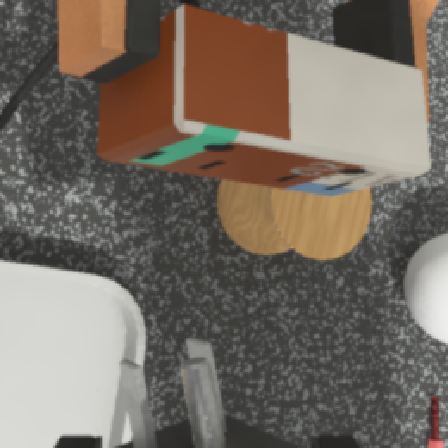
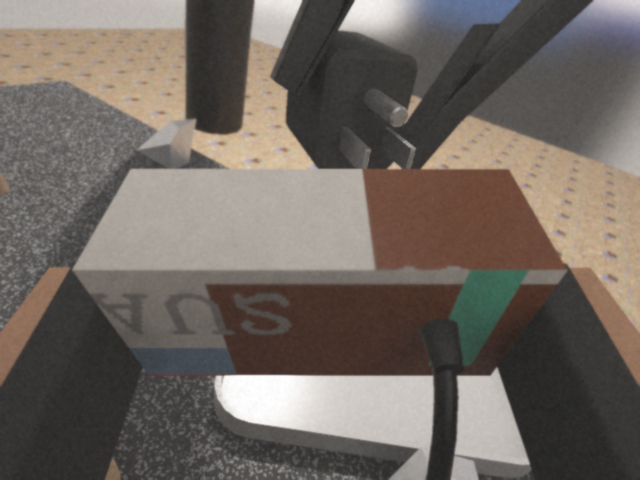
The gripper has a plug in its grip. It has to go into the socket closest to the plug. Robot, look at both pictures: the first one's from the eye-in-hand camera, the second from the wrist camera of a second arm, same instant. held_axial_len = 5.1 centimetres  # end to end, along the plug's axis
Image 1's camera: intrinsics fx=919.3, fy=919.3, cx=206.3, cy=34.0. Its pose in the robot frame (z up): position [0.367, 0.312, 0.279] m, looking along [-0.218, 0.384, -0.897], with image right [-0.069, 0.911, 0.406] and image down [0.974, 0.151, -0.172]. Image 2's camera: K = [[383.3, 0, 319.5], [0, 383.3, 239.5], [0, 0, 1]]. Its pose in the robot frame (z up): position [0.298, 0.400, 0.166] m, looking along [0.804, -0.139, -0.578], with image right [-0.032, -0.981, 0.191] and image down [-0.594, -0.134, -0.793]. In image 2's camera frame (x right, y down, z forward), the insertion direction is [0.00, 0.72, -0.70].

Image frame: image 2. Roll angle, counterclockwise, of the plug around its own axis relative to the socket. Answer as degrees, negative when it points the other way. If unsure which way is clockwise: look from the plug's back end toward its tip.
9

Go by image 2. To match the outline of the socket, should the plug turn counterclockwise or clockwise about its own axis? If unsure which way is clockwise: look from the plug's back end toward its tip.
Clockwise

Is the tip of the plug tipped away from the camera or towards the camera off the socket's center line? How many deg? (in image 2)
Towards, 1 degree

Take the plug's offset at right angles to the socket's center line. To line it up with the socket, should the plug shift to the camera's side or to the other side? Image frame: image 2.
the camera's side

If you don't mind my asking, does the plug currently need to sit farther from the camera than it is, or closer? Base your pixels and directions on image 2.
closer

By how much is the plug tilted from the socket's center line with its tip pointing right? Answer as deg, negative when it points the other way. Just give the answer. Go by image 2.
21

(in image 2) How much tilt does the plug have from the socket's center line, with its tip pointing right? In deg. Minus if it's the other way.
21

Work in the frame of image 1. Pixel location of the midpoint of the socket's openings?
(198, 154)

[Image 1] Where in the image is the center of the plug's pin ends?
(177, 355)

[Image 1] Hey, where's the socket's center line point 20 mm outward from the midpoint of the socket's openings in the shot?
(198, 273)

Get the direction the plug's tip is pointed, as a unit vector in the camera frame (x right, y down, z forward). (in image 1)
[-0.19, -0.98, 0.07]

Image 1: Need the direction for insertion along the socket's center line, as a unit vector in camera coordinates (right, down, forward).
[0.00, -0.93, 0.37]

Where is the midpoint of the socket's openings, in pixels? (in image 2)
(413, 224)

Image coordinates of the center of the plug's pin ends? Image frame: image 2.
(394, 141)

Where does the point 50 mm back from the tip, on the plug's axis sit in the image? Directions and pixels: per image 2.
(324, 84)

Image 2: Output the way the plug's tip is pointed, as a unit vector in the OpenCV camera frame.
[0.33, 0.58, -0.75]

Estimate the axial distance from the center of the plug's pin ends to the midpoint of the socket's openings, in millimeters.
33 mm

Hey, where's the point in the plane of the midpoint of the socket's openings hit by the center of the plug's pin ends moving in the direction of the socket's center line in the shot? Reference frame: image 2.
(418, 238)

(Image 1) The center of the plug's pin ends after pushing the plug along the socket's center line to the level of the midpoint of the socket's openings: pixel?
(180, 157)
